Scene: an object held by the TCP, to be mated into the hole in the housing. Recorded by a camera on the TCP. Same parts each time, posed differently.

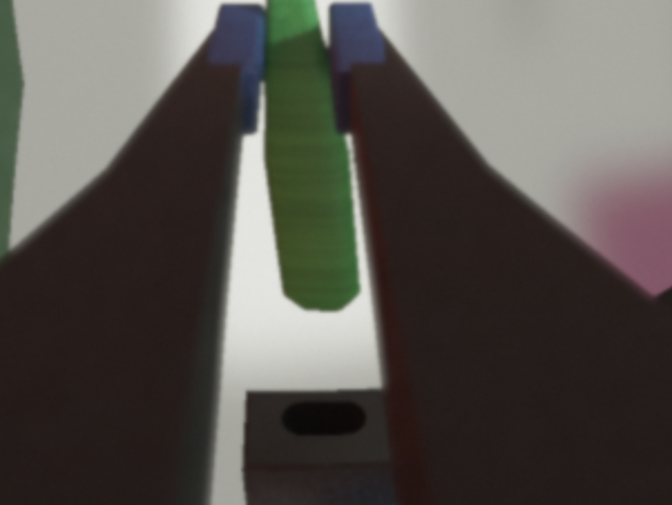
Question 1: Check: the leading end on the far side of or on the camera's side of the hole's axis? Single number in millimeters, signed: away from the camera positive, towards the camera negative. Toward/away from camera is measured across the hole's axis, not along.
7.9
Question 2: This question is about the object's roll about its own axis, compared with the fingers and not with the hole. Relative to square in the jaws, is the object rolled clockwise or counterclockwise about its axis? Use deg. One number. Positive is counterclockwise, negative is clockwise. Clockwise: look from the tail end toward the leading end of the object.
-10
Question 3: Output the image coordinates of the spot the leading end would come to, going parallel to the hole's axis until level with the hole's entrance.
[322, 391]

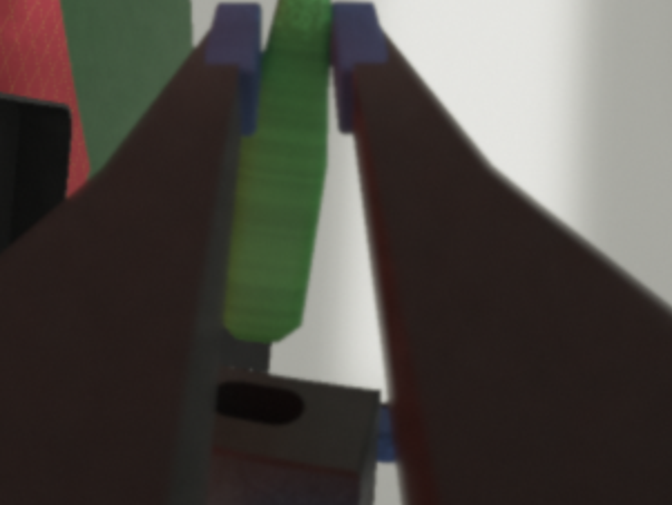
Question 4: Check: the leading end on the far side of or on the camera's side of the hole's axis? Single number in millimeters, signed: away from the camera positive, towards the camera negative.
8.1
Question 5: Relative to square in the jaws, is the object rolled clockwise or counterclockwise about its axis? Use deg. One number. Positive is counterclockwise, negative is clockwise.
1
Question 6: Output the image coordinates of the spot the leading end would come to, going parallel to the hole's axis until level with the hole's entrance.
[259, 373]

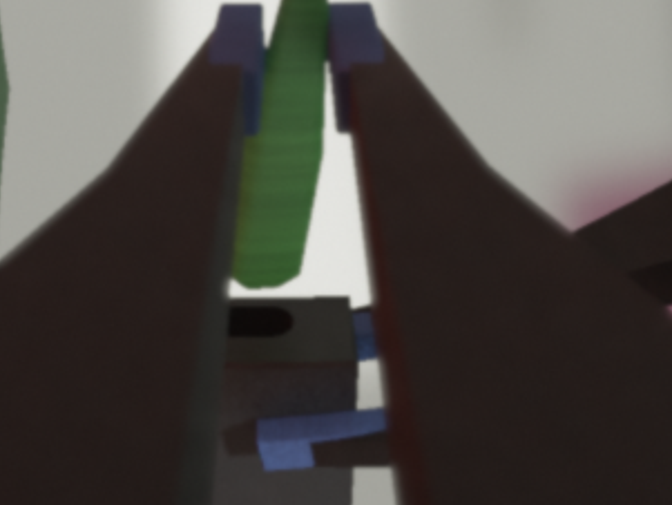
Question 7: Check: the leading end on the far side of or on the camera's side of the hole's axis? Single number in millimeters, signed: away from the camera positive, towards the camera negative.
0.0
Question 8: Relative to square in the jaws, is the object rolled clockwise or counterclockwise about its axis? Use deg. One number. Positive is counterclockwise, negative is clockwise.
13
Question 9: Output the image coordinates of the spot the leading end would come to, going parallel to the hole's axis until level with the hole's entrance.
[263, 320]
